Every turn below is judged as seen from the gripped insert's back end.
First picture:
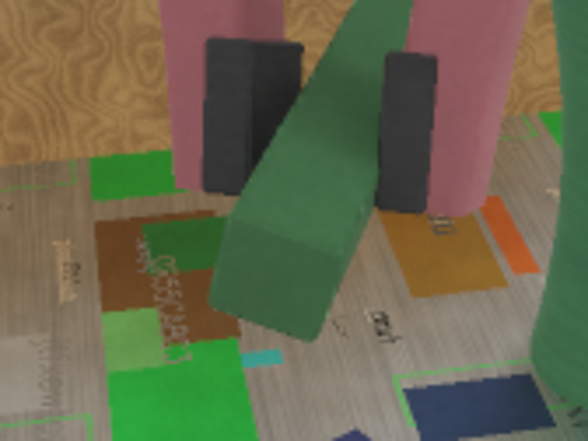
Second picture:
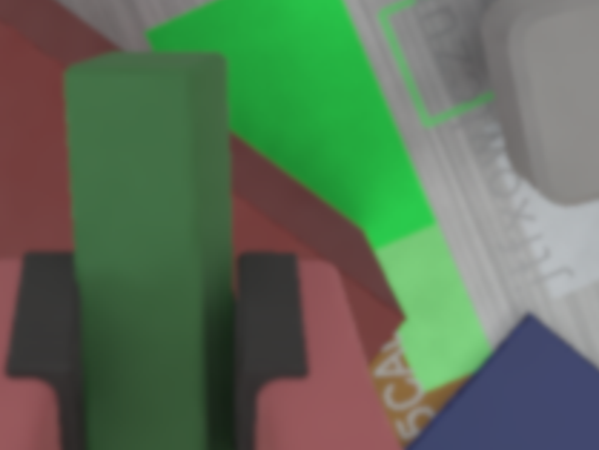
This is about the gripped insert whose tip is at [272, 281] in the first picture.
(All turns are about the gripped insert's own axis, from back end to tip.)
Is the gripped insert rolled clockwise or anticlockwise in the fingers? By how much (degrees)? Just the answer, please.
anticlockwise, 17 degrees
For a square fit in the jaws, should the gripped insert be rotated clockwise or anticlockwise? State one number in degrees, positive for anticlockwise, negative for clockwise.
-17
